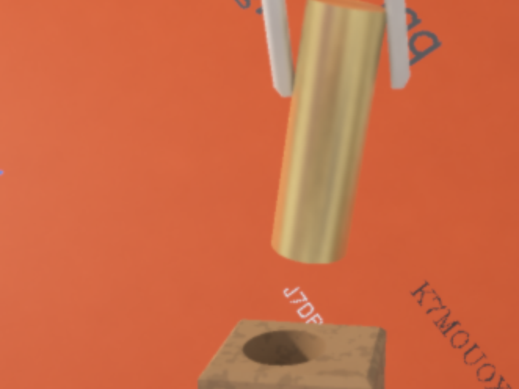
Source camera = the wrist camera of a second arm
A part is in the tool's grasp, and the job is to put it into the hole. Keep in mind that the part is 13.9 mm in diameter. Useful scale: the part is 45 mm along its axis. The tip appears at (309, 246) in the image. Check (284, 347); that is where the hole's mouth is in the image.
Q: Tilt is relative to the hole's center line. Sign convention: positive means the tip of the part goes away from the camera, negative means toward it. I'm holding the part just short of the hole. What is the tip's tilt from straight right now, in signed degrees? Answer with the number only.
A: 6.8
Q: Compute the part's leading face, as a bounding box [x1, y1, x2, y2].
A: [271, 231, 346, 263]
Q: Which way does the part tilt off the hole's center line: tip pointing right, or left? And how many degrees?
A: 7.3° left
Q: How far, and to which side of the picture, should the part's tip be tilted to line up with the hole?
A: 7.3° to the right
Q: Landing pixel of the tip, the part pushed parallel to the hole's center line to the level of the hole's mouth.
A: (308, 345)
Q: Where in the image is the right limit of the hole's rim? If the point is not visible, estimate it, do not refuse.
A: (326, 345)
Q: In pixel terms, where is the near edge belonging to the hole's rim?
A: (284, 365)
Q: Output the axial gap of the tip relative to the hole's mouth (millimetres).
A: 19.6
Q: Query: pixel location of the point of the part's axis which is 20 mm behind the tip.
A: (325, 144)
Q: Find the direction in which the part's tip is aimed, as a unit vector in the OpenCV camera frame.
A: [-0.19, 0.94, 0.28]
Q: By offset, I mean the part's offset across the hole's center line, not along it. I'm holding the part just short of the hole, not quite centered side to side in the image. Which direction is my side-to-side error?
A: Rightward.
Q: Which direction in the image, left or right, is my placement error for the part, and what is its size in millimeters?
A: Right, 4.4 mm
